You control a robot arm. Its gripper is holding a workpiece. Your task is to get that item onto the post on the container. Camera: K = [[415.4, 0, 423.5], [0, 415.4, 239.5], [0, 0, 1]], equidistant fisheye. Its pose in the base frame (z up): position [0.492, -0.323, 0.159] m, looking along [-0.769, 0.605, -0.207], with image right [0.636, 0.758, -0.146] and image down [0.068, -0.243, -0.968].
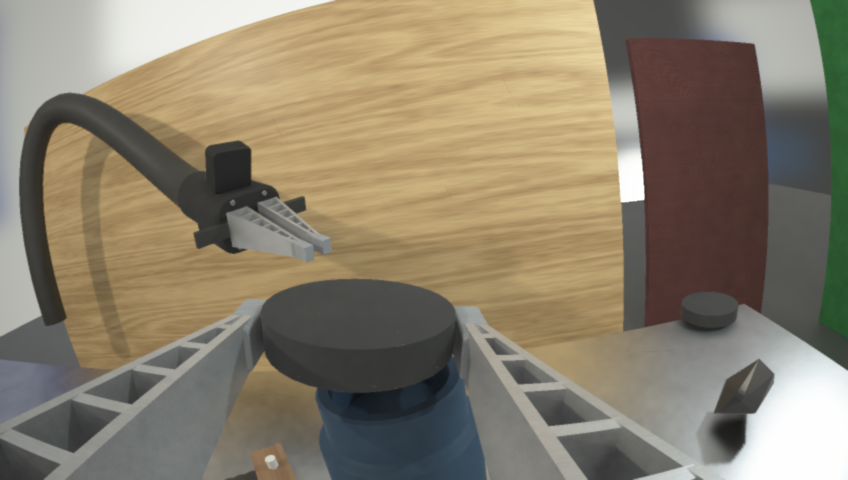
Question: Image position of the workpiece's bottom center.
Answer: (358, 343)
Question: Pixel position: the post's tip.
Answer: (388, 377)
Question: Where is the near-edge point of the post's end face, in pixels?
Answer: (399, 417)
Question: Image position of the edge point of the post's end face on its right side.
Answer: (457, 361)
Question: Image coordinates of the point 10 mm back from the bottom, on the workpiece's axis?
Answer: (358, 309)
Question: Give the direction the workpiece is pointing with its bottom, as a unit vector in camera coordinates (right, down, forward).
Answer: [-0.05, 0.98, 0.19]
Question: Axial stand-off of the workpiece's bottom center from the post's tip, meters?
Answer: 0.0168 m
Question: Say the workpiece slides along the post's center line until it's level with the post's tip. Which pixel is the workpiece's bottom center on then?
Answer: (370, 393)
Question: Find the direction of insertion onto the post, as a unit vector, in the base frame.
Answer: [0.00, 0.00, -1.00]
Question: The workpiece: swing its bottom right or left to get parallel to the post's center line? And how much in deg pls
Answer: right, 11.1°
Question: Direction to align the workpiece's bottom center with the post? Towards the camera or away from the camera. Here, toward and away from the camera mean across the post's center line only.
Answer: away
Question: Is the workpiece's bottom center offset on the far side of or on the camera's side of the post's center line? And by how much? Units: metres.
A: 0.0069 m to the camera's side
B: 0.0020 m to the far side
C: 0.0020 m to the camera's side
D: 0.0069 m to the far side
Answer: A
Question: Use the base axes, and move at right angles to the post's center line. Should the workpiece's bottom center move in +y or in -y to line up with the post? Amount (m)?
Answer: +y, 0.0088 m
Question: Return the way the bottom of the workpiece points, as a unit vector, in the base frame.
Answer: [-0.11, -0.16, -0.98]
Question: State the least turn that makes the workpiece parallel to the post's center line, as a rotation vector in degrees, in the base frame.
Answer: [9, -6, 0]
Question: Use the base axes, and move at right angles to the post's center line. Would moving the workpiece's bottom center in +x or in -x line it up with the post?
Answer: -x
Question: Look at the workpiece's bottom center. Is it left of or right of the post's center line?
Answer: left
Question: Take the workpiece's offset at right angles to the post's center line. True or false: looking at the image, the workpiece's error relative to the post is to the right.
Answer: False
